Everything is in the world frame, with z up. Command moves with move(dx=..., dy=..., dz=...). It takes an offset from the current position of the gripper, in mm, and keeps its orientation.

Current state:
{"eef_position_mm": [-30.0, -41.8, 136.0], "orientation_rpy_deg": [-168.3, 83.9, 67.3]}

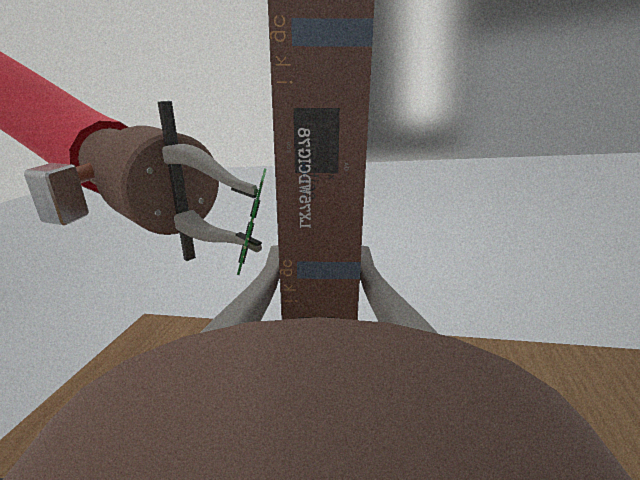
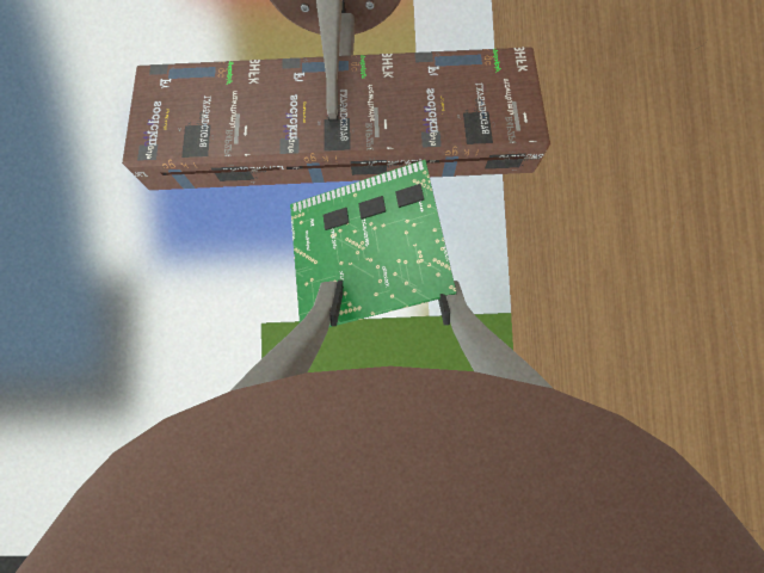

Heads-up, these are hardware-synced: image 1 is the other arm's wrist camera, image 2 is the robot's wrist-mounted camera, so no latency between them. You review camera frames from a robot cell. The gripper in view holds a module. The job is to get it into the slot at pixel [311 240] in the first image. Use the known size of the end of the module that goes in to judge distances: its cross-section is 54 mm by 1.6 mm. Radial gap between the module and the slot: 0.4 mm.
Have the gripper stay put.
move(dx=0.0, dy=0.0, dz=0.0)
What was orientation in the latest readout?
[-168.3, 83.9, 67.3]
